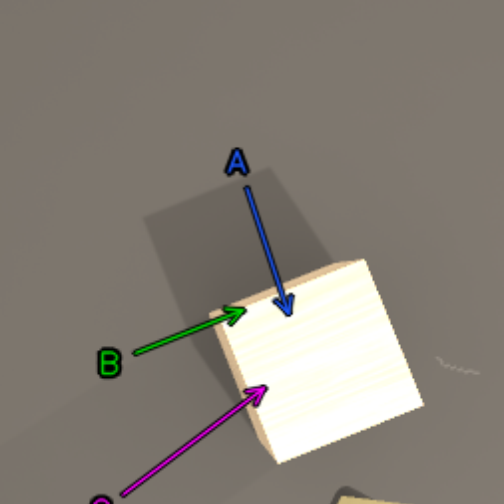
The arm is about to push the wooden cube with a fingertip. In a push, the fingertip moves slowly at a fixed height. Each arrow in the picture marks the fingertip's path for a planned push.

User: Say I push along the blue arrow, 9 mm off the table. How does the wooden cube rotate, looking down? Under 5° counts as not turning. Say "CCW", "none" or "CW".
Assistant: none
